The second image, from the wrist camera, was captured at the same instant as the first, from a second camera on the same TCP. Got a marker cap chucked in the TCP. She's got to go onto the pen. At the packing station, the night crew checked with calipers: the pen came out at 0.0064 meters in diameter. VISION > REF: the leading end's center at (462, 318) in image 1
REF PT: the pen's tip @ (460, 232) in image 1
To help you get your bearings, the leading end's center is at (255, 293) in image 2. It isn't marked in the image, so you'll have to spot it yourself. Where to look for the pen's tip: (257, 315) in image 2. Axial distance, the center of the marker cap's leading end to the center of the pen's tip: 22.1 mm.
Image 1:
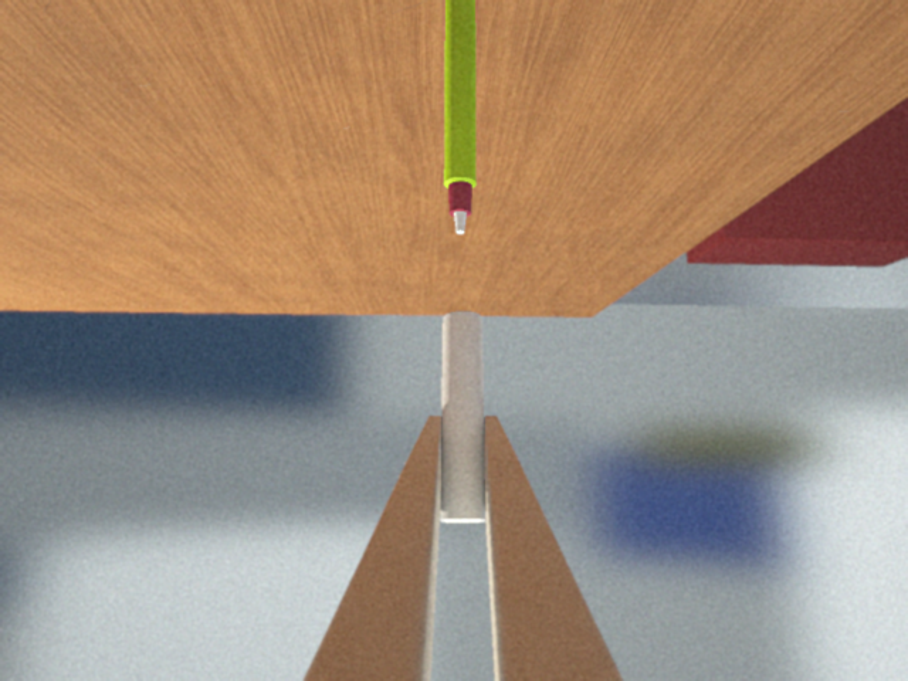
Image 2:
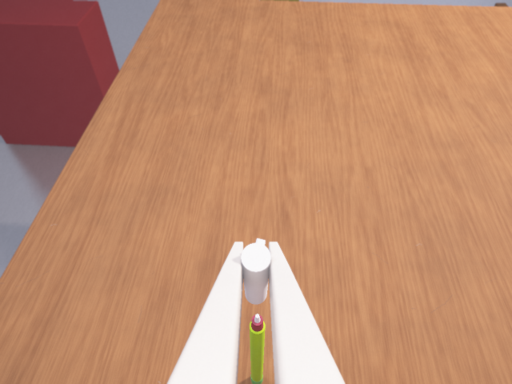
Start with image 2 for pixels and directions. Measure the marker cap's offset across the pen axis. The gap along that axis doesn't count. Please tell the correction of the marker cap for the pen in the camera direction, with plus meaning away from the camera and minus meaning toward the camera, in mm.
-1 mm

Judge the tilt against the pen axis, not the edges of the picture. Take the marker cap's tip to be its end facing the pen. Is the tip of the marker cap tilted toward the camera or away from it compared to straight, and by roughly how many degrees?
Away from the camera, 12°

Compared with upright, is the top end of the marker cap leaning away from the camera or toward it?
toward
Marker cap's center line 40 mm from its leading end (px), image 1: (462, 479)
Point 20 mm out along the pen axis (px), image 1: (460, 308)
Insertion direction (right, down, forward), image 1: [0.00, -0.99, 0.17]
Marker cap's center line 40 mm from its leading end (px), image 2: (256, 265)
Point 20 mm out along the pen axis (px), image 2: (257, 298)
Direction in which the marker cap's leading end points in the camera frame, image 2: [0.00, 0.49, 0.87]
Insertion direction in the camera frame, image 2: [0.00, 0.66, 0.75]
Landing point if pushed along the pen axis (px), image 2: (255, 313)
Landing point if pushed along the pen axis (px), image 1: (462, 233)
